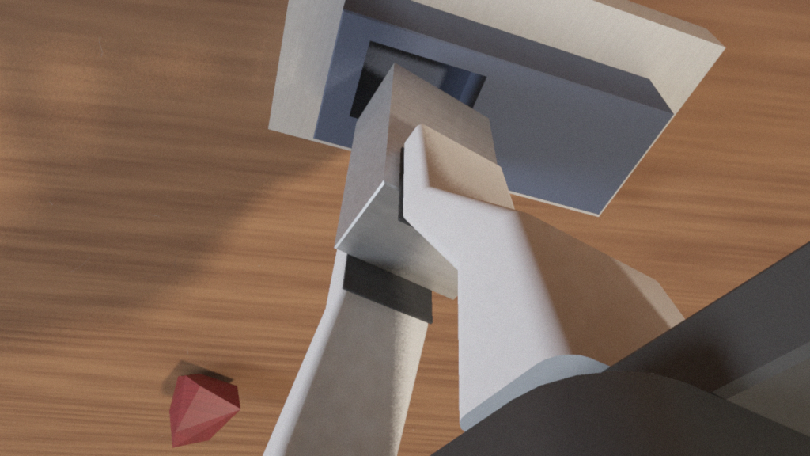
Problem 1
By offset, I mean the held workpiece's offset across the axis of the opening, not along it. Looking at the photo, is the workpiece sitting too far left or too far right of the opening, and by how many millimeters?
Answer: Too far right, 2 mm

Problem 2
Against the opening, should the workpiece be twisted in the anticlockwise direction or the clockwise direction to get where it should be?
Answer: anticlockwise

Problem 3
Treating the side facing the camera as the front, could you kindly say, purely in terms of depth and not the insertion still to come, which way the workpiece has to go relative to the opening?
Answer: Toward the front

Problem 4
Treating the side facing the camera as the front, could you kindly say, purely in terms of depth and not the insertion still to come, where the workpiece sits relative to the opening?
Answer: Behind it
